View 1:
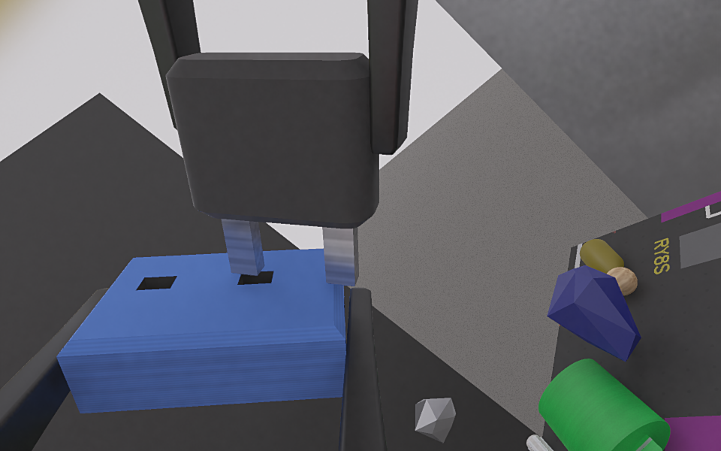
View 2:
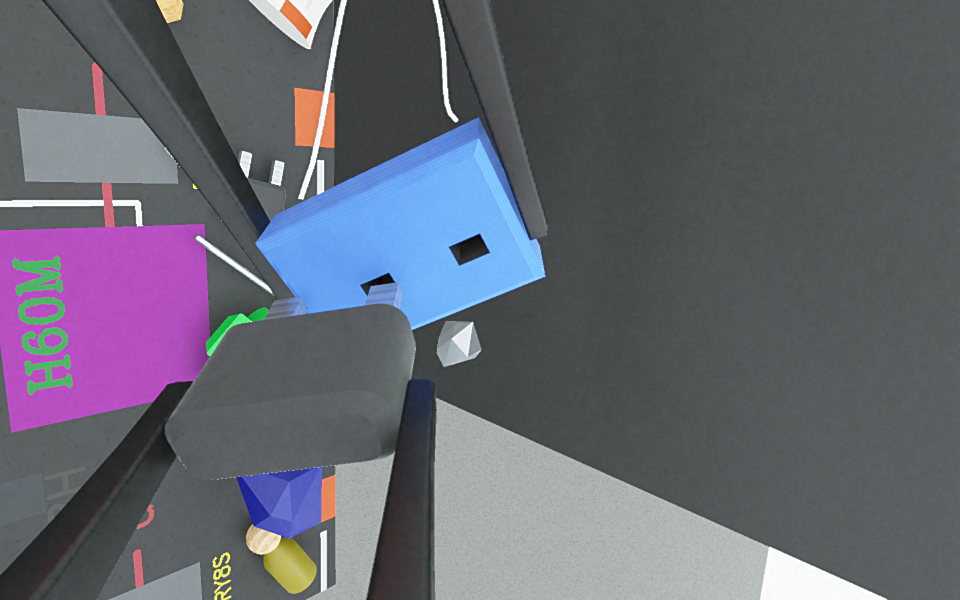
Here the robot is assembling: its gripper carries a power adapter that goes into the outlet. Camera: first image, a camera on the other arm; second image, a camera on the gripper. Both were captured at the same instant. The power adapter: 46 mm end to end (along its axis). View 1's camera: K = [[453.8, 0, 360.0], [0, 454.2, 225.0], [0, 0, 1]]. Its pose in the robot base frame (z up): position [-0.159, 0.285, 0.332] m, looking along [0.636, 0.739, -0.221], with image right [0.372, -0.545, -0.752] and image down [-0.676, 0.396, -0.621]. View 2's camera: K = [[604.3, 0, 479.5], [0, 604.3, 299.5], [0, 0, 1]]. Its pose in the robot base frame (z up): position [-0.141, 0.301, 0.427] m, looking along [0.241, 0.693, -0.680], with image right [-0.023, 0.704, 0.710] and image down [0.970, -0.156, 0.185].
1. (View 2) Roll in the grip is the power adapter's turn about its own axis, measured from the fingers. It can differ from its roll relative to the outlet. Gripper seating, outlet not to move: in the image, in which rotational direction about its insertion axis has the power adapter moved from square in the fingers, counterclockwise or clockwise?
Counterclockwise

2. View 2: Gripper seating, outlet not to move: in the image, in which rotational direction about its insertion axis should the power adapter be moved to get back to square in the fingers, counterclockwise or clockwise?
Clockwise

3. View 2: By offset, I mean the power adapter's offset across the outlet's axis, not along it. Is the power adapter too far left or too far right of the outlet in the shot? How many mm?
Left, 16.1 mm

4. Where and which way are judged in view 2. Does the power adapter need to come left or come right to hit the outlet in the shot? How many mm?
Right, 16.1 mm

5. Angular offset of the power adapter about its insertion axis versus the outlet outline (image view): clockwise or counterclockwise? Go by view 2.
clockwise

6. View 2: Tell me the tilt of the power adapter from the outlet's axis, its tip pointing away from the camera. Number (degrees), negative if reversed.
1

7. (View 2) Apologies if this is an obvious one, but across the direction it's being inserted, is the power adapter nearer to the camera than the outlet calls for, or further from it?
further

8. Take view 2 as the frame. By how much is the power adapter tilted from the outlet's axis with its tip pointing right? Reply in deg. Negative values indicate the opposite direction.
1

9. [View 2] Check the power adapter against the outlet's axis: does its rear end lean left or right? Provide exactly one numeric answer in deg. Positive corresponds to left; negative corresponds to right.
1
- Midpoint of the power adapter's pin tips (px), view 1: x=294, y=276
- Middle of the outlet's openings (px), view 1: x=206, y=280
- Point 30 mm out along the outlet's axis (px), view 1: x=179, y=150
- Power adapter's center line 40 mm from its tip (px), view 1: x=274, y=90
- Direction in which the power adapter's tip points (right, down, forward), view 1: [0.02, 0.89, 0.46]
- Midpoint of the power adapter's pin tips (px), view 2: x=339, y=298
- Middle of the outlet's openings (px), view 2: x=423, y=269
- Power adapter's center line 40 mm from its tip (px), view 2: x=288, y=422
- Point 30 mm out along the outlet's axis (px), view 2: x=410, y=353
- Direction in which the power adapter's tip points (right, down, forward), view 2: [0.01, -0.52, 0.86]
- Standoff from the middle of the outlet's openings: 1.3 mm
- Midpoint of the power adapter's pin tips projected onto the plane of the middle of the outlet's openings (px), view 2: x=340, y=294
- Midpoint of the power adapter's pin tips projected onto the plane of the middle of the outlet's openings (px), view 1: x=295, y=281

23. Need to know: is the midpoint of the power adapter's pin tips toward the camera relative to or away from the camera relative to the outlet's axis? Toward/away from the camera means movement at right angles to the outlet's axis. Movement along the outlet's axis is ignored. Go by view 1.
Toward
